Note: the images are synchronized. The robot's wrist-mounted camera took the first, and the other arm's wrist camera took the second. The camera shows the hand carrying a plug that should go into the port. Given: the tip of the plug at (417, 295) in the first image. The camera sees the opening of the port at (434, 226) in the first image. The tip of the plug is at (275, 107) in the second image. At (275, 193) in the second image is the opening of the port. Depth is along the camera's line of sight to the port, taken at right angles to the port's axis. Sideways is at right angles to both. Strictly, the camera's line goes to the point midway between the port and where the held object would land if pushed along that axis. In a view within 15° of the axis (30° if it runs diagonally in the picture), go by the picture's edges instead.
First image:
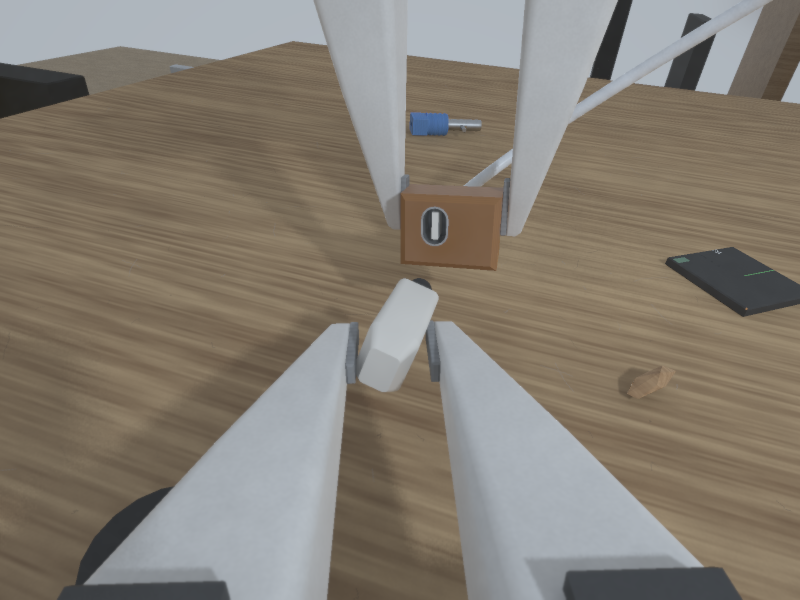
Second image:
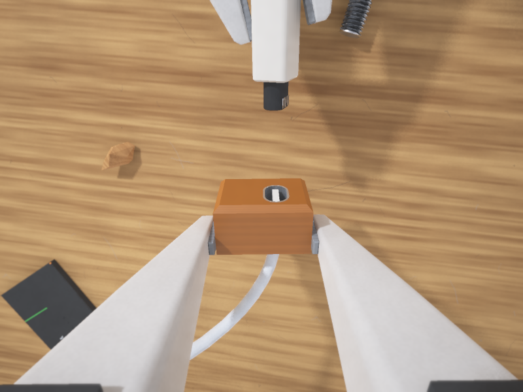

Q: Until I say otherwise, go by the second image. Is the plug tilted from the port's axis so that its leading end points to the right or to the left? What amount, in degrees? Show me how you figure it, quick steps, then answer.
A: Leading end at (275, 107)
30 mm back along its center line: (276, 14)
If it were straight, that would be at (276, 14)
The difference has a component of 0.0 px to the left
At about 3.08 px/mm, that's 0.0 / 3.08 = 0.0 mm
Its rear end leans asin(0.0 / 30) = 0° that way
Answer: 0°
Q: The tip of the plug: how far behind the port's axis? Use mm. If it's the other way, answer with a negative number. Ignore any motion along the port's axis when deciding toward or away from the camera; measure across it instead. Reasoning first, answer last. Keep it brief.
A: The second image: leading end at (275, 107), port at (275, 193)
The first image: leading end at (417, 295), port at (434, 226)
Let g be the gap along the axis, d the offset away from the second image's camera, and s the offset to the right in the second image
s ≈ -0.2 mm
In the second image it looks 31.7 mm out along the axis: 0.89 g + 0.46 d = 31.7
In the first image it looks 20.4 mm out along the axis: 0.3 g + 0.85 d + 0.44 s = 20.4
Solving: g = 28.3 mm, d = 14.1 mm
Answer: 14.1
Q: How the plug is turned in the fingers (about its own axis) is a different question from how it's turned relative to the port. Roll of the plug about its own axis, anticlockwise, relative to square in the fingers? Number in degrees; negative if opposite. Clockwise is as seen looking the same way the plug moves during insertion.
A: -22
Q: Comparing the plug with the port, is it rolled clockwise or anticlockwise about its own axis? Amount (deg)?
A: clockwise, 21°
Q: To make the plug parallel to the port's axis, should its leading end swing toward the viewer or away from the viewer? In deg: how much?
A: 0°
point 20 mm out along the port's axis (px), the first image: (424, 243)
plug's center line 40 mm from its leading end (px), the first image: (384, 359)
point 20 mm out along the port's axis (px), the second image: (276, 141)
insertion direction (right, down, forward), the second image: [0.01, 0.89, 0.46]
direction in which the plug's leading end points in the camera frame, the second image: [0.01, 0.89, 0.46]
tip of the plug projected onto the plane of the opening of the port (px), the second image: (275, 177)
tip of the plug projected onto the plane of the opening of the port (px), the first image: (432, 265)
